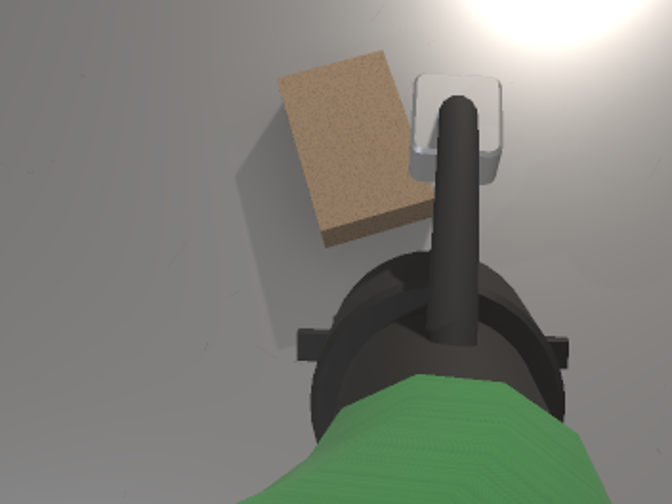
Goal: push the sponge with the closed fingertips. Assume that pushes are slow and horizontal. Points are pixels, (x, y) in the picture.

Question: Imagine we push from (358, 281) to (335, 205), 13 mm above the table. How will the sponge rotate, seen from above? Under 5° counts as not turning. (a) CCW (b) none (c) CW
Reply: c
